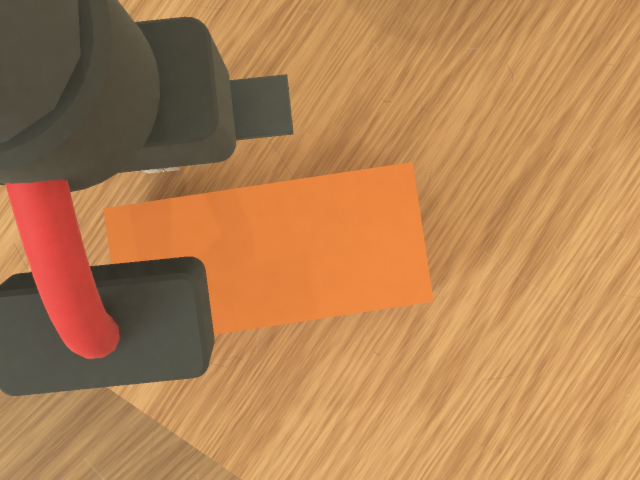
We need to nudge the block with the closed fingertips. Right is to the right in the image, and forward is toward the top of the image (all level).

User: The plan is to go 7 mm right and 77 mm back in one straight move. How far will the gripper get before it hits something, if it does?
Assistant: About 12 mm
